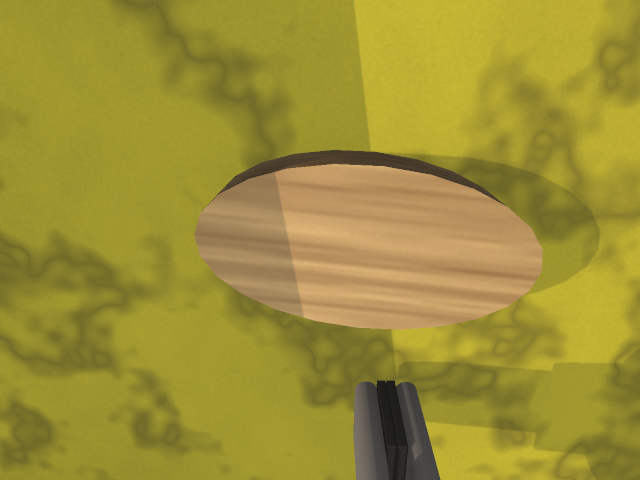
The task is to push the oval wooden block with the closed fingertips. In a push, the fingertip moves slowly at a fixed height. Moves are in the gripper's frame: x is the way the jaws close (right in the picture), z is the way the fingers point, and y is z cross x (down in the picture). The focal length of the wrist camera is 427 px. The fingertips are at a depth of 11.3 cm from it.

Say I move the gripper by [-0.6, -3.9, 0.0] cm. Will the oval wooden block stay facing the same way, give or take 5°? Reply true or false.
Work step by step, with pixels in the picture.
The push goes from [383, 410] to [367, 277].
In the picture, it goes mostly up.
The center of mass is at [366, 239].
The push's line passes through the center of mass.
Pushing up, through the center of mass, slides it with almost no turn.
Answer: true
